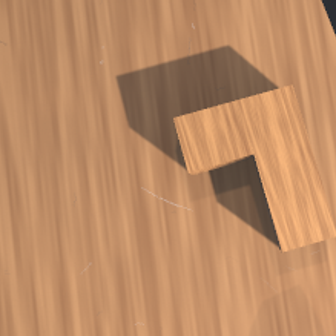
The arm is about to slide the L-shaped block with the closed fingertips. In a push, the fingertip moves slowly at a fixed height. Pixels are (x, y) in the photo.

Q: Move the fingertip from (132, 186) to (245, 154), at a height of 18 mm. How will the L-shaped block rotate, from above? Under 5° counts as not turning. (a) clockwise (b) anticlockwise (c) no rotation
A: a
